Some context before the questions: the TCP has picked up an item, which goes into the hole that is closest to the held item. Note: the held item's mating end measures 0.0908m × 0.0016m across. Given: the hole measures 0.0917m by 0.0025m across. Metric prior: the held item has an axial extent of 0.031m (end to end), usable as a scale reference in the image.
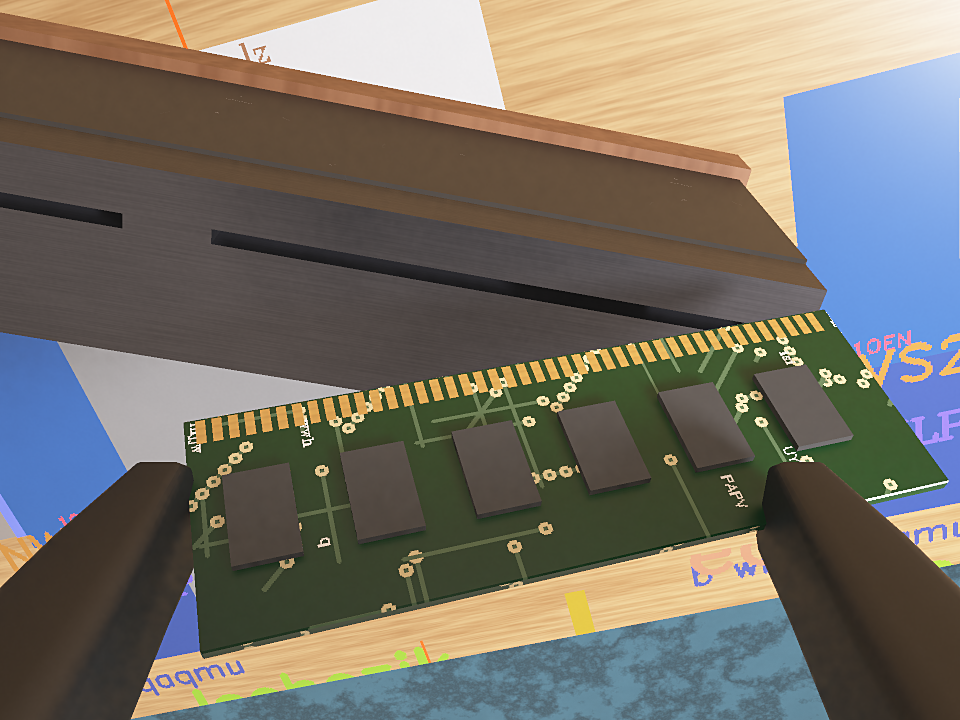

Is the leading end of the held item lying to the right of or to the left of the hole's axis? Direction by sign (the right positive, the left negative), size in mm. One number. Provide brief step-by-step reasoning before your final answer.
Leading end at (528,364), hole at (500,287)
Gap along the axis ≈ 24.4 mm
Pushed straight in, it lands at (520,291)
Its miss has a component of 20.0 px to the right
Scale that way ≈ 6.25 px/mm
Offset = 20.0 / 6.25 = 3.2 mm
Final answer: 3.2
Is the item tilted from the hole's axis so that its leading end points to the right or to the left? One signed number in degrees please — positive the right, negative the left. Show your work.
Leading end at (528,364)
30 mm back along its center line: (605,554)
If it were straight, that would be at (541,499)
The difference has a component of 63.4 px to the right
At about 9.02 px/mm, that's 63.4 / 9.02 = 7.0 mm
Its tail end leans asin(7.0 / 30) = 13° that way, so its leading end points to the left
Final answer: -13
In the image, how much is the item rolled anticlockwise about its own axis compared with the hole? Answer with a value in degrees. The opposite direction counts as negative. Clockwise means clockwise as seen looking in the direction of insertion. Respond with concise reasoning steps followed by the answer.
Across its leading end, its midline runs from (202,422) to (808,314)
Matched to the hole, that would run from (197,379) to (787,352)
So it's rolled about 11° anticlockwise
Final answer: 11
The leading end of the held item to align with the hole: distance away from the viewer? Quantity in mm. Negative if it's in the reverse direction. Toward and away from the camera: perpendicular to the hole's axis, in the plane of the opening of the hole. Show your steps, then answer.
Leading end at (528,364), hole at (500,287)
Gap along the axis ≈ 24.4 mm
Pushed straight in, it lands at (520,291)
Its miss has a component of 5.6 px away from the viewer
Scale that way ≈ 5.72 px/mm
Offset = 5.6 / 5.72 = 1.0 mm
Final answer: -1.0
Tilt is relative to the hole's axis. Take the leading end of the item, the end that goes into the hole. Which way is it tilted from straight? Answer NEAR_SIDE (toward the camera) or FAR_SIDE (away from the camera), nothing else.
NEAR_SIDE
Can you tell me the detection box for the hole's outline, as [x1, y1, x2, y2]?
[220, 230, 767, 340]
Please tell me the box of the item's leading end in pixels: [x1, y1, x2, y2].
[201, 310, 810, 425]
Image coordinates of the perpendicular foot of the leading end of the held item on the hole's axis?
(504,359)
